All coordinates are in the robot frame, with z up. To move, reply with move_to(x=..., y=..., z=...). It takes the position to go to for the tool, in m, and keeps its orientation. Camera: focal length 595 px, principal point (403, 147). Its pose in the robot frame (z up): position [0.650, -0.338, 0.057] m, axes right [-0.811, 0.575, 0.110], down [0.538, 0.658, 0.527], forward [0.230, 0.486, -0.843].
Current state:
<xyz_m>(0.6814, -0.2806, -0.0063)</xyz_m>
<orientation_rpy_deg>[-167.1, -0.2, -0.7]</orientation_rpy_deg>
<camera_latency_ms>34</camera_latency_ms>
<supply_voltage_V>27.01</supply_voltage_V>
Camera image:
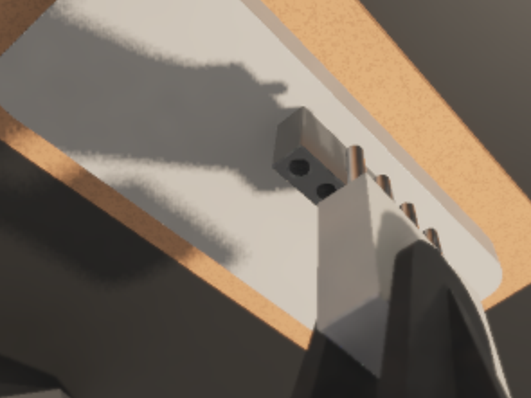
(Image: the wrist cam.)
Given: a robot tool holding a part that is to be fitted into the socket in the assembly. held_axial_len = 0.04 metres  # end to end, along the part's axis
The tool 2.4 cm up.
move_to(x=0.6814, y=-0.2806, z=0.0177)

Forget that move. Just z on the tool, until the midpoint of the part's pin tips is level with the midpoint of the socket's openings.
move_to(x=0.6814, y=-0.2806, z=-0.0176)
